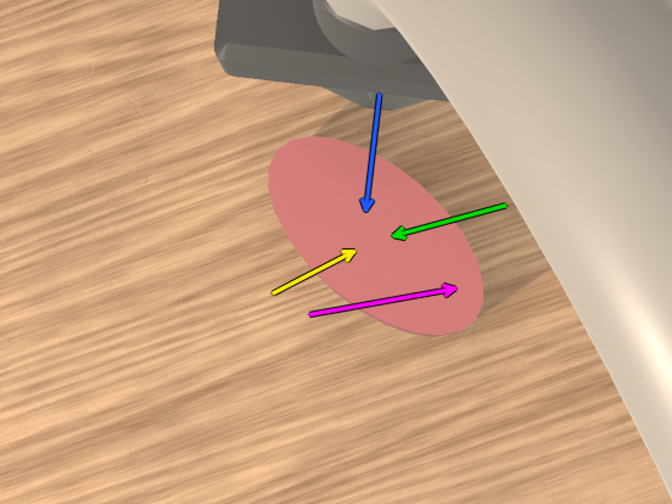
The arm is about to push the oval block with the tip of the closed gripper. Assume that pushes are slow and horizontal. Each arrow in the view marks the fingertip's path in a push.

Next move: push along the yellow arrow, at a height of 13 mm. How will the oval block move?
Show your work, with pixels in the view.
The push goes from [273, 293] to [353, 251].
In the view, it goes mostly right.
The center of mass is at [375, 239].
The push's line passes through the center of mass.
Pushing right, through the center of mass, slides it with almost no turn.
Answer: It slides along with almost no turn.
